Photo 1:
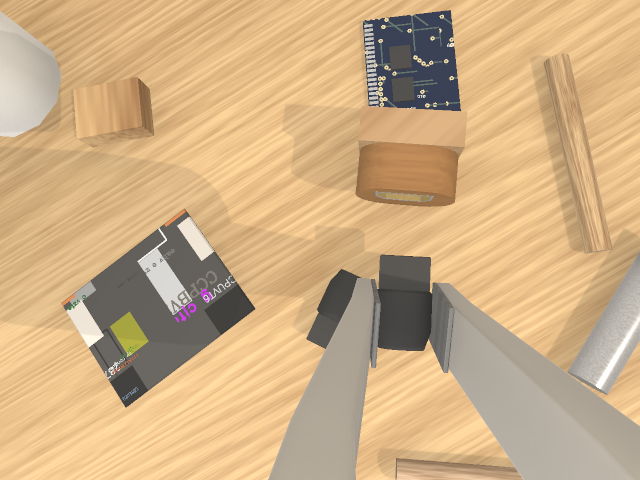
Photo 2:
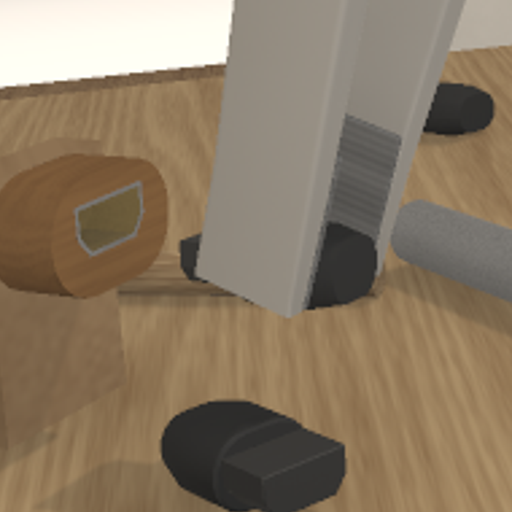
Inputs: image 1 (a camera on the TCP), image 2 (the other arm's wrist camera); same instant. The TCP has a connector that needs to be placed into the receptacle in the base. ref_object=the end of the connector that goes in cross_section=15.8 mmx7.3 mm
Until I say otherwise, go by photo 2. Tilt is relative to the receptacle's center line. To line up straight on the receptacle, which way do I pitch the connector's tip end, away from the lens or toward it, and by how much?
Away from the lens, 3°

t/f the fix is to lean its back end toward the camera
true

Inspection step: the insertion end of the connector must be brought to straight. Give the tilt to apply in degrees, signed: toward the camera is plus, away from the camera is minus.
-3°

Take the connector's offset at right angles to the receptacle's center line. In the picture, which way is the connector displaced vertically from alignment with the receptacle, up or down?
Down

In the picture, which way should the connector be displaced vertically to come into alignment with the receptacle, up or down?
Up

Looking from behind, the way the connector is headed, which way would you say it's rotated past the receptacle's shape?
Clockwise.

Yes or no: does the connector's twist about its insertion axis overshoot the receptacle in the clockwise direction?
Yes

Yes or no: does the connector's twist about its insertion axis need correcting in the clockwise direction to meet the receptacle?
No

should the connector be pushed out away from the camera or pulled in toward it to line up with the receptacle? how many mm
pulled in toward the camera, 3.6 mm

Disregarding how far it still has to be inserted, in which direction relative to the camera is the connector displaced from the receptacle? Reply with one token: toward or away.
away

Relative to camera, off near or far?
Far
